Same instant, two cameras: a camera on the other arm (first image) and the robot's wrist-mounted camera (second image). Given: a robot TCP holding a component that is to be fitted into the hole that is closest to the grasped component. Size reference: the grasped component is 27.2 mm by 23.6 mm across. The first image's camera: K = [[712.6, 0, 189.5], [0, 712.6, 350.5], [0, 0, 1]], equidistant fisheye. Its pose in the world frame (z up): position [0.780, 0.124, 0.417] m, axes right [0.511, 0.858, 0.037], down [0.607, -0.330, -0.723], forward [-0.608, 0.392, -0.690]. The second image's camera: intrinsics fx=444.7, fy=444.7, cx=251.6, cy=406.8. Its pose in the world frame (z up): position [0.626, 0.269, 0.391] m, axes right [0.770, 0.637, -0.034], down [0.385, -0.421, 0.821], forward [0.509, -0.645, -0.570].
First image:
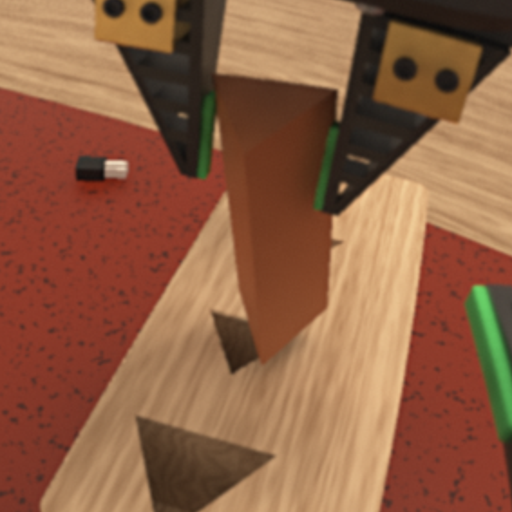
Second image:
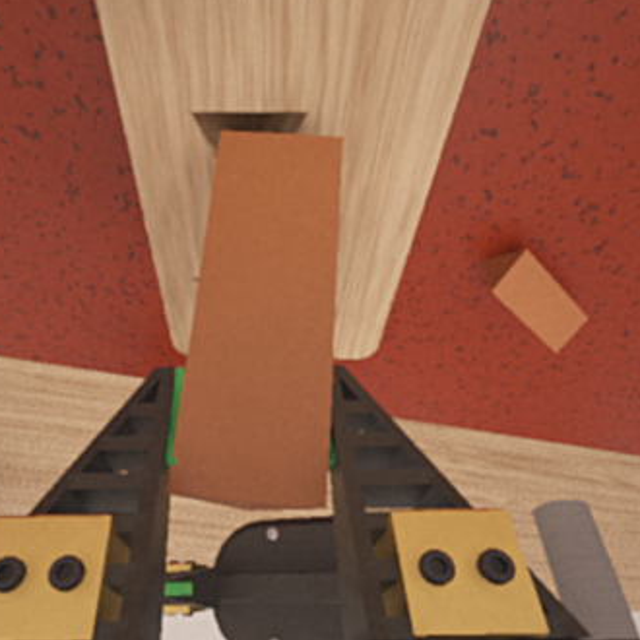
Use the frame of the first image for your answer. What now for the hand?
Tilt the component's tail end 7° right and 17° away from the camera, pivoting on its tip. Shift the component 7.8 mm left. Then push it straight in.
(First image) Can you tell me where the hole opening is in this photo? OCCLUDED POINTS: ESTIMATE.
(246, 337)
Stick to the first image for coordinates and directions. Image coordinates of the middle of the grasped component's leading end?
(276, 320)
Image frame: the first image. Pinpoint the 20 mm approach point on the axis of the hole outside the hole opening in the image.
(253, 285)
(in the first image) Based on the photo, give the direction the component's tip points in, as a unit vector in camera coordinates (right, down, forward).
[0.12, 0.51, 0.85]
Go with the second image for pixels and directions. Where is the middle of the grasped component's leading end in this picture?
(280, 162)
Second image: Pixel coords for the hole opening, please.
(249, 149)
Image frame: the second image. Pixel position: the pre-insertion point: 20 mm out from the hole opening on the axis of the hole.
(245, 192)
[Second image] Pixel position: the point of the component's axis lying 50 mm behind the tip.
(261, 354)
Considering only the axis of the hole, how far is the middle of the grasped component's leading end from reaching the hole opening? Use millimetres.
8.5 mm
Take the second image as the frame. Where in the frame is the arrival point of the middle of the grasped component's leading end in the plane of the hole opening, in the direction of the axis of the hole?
(280, 145)
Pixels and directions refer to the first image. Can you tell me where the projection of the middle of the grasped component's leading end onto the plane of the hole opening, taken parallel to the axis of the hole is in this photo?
(272, 342)
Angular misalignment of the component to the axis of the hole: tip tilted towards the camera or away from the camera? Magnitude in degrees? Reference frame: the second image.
Towards, 18°
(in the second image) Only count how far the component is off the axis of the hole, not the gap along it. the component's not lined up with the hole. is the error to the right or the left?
to the right
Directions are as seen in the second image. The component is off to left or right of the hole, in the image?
Right
